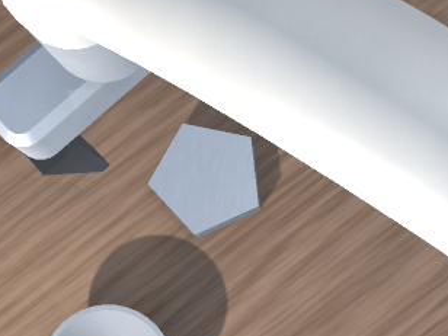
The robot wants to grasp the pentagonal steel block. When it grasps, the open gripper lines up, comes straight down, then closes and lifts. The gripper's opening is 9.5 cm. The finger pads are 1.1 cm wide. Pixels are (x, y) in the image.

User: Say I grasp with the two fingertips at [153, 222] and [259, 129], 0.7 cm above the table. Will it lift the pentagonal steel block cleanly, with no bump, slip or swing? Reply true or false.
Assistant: true
